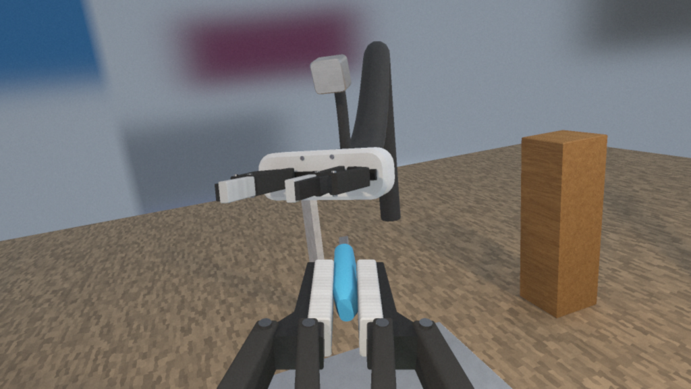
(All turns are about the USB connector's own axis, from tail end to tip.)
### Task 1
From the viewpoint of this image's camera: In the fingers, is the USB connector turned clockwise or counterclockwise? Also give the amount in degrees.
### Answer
11° counterclockwise
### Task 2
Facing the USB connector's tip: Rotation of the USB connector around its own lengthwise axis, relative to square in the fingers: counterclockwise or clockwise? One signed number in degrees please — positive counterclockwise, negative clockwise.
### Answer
-11
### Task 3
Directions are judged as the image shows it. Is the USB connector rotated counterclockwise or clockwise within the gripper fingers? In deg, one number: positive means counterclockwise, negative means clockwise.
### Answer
11
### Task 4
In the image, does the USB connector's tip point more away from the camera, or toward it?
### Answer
away
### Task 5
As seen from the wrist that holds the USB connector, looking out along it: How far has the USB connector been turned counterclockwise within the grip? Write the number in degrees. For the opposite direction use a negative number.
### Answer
11
